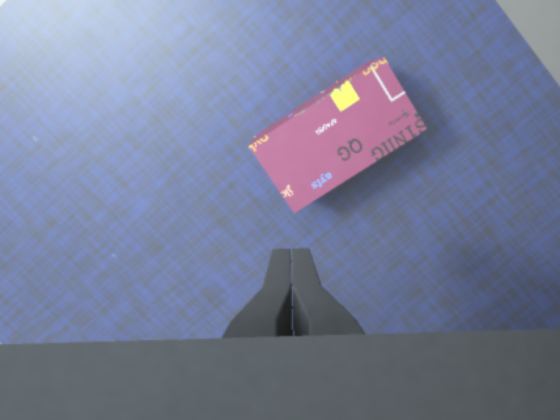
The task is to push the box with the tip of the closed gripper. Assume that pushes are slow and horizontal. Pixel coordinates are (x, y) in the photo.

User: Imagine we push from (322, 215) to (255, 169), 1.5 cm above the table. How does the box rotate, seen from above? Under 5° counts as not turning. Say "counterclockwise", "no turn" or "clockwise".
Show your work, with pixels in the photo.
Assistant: In the photo, it goes mostly left.
The center of mass is at (333, 133).
The push's line passes below the center of mass.
Pushing left, below the center of mass, turns it clockwise.
Answer: clockwise
